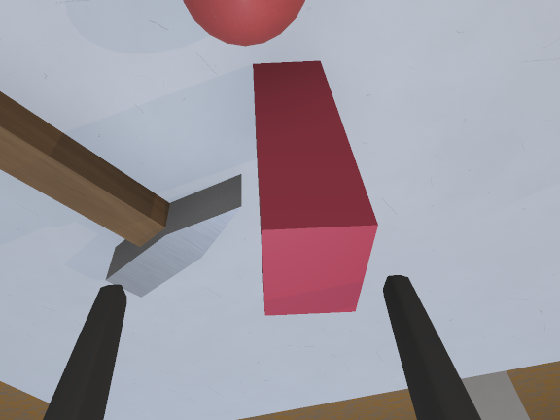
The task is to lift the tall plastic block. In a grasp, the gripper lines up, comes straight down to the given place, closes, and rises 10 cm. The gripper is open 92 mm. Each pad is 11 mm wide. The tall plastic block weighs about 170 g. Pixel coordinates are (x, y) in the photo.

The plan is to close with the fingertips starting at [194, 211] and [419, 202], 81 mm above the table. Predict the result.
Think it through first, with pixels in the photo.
Way in: clear.
The fingers overlap it by 35 mm from their tips.
Width at the pads: 34 mm
Once gripped, the pads press on it head-on.
Weight: about 170 g
Center of mass: [296, 169], 3 mm horizontally from the middle of where it's gripped
The pads can hold that.
Answer: It's held firmly, and lifts cleanly.
